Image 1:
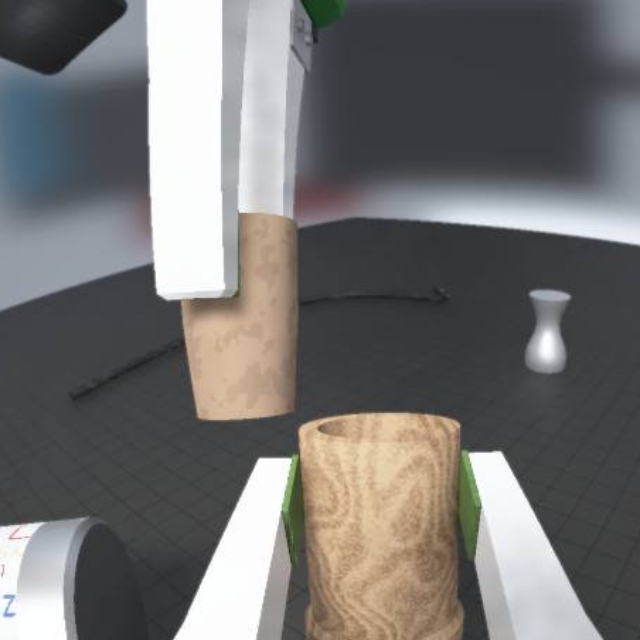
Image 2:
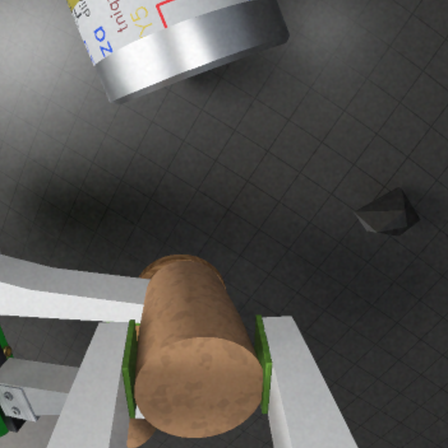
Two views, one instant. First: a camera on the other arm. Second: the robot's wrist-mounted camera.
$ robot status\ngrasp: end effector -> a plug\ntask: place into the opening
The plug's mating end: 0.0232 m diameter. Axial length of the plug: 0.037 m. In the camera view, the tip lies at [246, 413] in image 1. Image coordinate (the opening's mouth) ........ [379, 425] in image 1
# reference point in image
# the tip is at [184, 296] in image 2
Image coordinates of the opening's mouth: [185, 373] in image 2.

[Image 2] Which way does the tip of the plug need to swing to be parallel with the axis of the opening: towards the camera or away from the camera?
towards
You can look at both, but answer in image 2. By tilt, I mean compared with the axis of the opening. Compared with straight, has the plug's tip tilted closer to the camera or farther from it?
Farther from the camera.
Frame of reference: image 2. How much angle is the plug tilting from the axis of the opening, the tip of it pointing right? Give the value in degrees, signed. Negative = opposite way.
-2
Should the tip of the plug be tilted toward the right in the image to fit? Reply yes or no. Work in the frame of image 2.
yes
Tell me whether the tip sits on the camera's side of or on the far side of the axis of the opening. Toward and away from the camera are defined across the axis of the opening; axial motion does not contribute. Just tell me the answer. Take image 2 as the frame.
camera's side
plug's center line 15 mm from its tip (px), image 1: [241, 338]
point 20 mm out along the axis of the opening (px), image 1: [376, 319]
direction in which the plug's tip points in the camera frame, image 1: [0.05, 0.99, 0.11]
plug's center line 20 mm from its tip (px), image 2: [191, 340]
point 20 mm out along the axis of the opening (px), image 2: [188, 423]
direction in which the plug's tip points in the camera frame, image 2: [-0.10, -0.44, 0.89]
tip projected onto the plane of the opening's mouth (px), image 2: [184, 291]
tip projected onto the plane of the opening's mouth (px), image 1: [247, 425]
